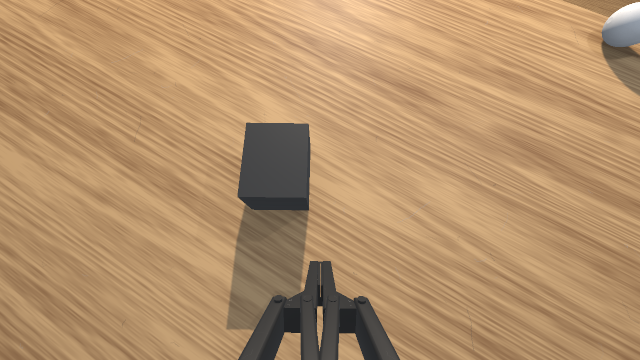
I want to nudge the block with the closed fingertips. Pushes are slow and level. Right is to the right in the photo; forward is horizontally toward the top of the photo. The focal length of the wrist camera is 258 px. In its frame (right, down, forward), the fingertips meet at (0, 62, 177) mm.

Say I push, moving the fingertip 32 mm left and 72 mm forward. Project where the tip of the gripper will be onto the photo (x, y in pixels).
(279, 172)

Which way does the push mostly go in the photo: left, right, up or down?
up

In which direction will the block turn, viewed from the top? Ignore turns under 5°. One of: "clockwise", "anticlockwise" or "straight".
straight

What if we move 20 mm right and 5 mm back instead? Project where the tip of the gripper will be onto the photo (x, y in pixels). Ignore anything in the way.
(350, 279)

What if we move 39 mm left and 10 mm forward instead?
(265, 255)
